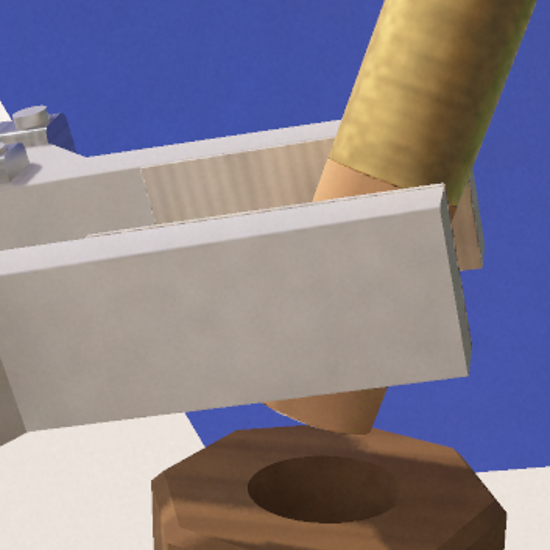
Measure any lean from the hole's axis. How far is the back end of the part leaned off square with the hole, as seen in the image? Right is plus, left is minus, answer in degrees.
19°
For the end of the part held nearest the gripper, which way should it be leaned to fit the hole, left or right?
left
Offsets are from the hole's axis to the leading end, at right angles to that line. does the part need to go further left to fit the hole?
no
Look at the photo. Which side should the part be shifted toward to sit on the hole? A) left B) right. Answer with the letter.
B
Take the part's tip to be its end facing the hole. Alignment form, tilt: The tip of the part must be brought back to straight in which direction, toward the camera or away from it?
The tip must be brought back 9° away from the camera.
